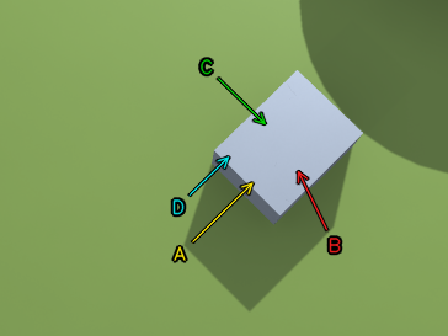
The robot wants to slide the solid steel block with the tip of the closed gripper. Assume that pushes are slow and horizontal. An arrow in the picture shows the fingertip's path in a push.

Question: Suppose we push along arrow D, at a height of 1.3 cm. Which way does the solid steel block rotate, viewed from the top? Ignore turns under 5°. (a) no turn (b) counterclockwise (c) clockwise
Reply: c
